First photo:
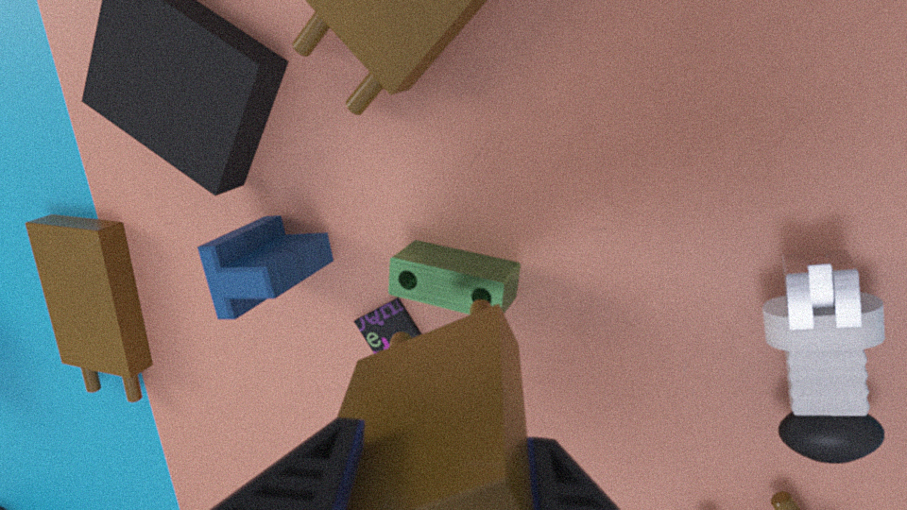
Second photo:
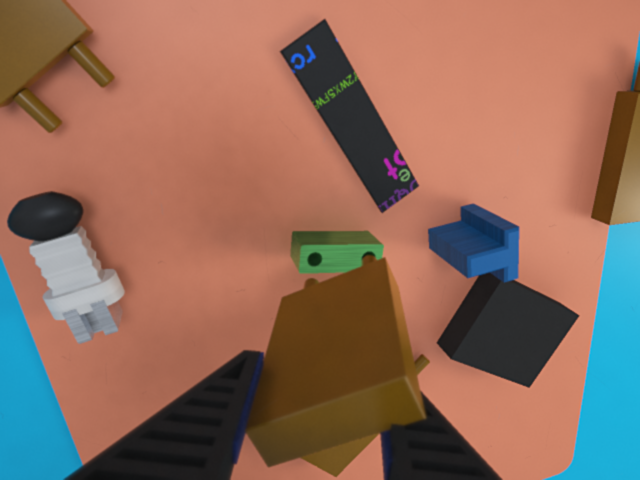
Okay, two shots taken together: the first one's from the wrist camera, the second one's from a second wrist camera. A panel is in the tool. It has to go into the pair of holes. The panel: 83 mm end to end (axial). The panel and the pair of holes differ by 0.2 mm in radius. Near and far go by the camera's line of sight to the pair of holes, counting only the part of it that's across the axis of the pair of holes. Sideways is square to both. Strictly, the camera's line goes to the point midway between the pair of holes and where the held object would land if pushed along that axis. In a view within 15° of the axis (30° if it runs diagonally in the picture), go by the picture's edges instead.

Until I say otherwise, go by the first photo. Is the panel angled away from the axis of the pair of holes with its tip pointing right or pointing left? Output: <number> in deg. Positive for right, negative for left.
-14
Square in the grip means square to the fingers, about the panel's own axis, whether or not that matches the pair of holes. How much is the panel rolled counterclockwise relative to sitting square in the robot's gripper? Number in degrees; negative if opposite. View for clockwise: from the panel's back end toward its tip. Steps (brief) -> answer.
Across its tip, its midline runs from (392, 344) to (491, 305)
Square in the fingers, that would run from (386, 319) to (495, 330)
So it's rolled about 30° counterclockwise
Answer: 30
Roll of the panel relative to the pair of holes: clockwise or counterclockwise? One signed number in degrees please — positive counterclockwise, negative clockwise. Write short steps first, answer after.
Across its tip, its midline runs from (392, 344) to (491, 305)
Matched to the pair of holes, that would run from (386, 319) to (495, 330)
So it's rolled about 30° counterclockwise
Answer: 30
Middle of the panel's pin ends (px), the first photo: (441, 325)
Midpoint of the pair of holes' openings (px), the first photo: (443, 288)
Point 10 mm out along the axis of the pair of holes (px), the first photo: (431, 301)
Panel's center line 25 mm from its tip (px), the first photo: (434, 370)
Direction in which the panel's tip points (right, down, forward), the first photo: [0.05, -0.36, 0.93]
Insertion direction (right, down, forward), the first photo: [0.36, -0.34, 0.87]
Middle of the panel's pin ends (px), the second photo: (340, 273)
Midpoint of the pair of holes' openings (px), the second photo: (342, 258)
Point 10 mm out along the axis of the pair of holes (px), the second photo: (349, 268)
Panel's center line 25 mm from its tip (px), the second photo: (338, 304)
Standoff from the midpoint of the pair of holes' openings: 19.1 mm
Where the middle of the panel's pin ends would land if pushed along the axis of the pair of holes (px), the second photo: (327, 255)
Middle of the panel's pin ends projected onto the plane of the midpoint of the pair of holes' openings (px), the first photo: (464, 299)
